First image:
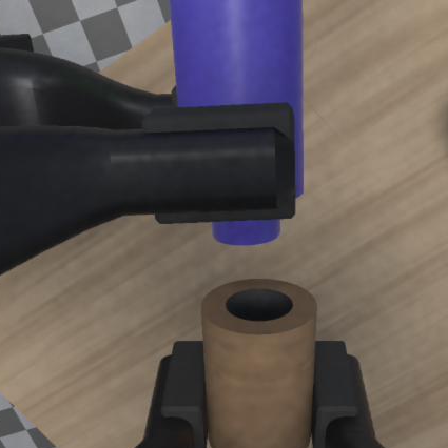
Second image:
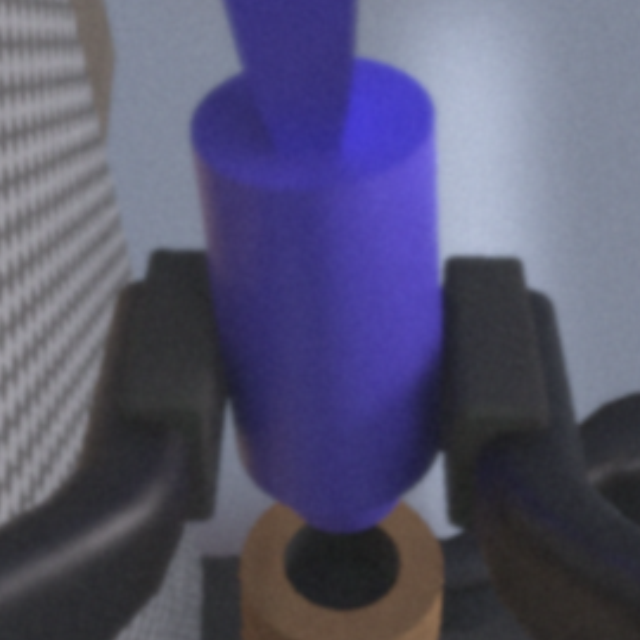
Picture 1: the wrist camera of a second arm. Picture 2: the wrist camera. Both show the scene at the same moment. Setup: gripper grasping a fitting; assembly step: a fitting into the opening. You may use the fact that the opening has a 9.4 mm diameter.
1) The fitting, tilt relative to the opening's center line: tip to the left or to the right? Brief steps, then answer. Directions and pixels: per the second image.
Tip at (344, 484)
30 mm back along its center line: (315, 153)
If it were straight, that would be at (353, 144)
The difference has a component of 37.8 px to the left
At about 16.08 px/mm, that's 37.8 / 16.08 = 2.4 mm
Its tail end leans asin(2.4 / 30) = 5° that way, so its tip points to the right
Answer: right
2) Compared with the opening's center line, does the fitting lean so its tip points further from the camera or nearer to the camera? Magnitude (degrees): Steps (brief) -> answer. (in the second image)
Tip at (344, 484)
30 mm back along its center line: (315, 153)
If it were straight, that would be at (353, 144)
The difference has a component of 8.5 px nearer to the camera
At about 8.73 px/mm, that's 8.5 / 8.73 = 1.0 mm
Its tail end leans asin(1.0 / 30) = 2° that way, so its tip points further from the camera
Answer: 2 degrees further
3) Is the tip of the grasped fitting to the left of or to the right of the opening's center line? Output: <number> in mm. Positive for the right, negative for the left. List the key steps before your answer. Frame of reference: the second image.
Tip at (344, 484), opening at (342, 560)
Gap along the axis ≈ 10.3 mm
Pushed straight in, it lands at (341, 578)
Its miss has a component of 0.1 px to the left
Scale that way ≈ 12.68 px/mm
Offset = 0.1 / 12.68 = 0.0 mm
Answer: 0.0
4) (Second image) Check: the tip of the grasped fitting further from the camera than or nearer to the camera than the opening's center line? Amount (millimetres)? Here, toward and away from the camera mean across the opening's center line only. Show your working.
The second image: tip at (344, 484), opening at (342, 560)
The first image: tip at (246, 235), opening at (259, 304)
Let g be the gap along the axis, d the offset away from the second image's camera, and s the offset to the right in the second image
s ≈ 0.0 mm
In the second image it looks 5.3 mm out along the axis: 0.64 g + 0.77 d = 5.3
In the first image it looks 9.0 mm out along the axis: 0.88 g - 0.01 d - 0.48 s = 9.0
Solving: g = 10.2 mm, d = -1.6 mm
Answer: 1.6 mm nearer
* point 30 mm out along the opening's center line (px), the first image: (258, 77)
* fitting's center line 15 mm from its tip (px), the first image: (241, 117)
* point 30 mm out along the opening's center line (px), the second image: (350, 259)
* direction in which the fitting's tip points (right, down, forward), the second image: [0.07, 0.85, 0.53]
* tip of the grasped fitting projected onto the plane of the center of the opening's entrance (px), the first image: (247, 303)
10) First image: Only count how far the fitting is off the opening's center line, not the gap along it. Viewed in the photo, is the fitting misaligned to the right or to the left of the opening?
Left
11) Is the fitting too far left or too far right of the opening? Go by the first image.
left
